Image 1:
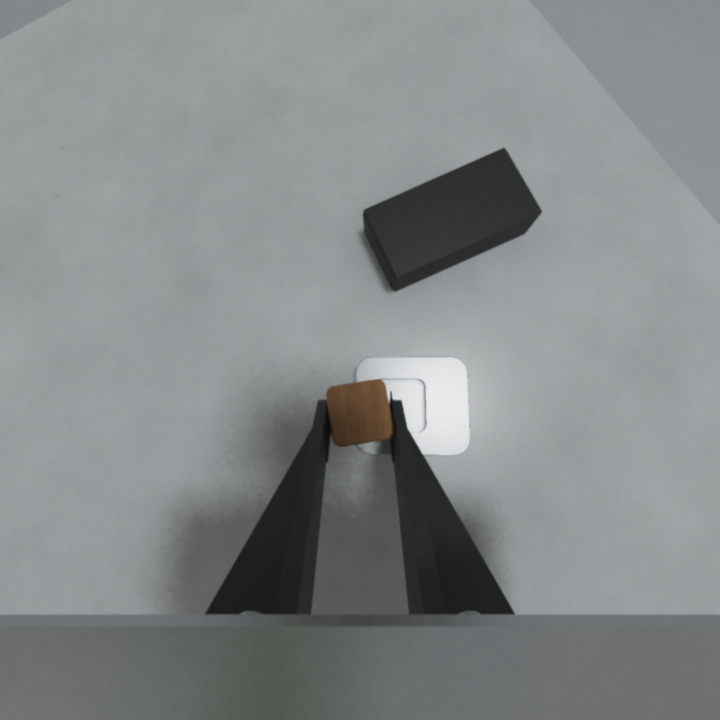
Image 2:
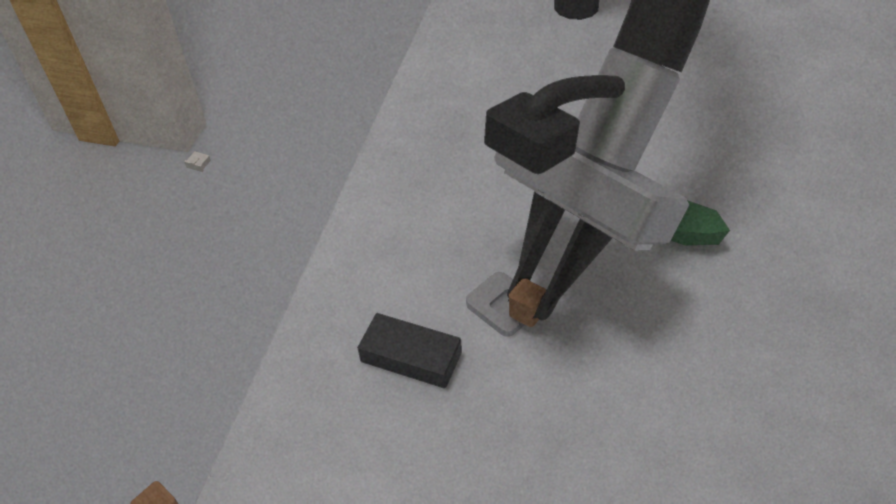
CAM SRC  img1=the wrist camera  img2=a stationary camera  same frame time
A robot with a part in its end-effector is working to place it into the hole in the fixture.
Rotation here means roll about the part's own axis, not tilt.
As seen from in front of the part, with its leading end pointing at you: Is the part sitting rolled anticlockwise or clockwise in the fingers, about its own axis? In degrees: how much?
Clockwise, 9 degrees
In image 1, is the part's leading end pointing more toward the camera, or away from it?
Away
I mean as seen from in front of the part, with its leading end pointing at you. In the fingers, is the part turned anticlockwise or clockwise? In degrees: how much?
Clockwise, 9 degrees
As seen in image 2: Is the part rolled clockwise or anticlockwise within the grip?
Anticlockwise
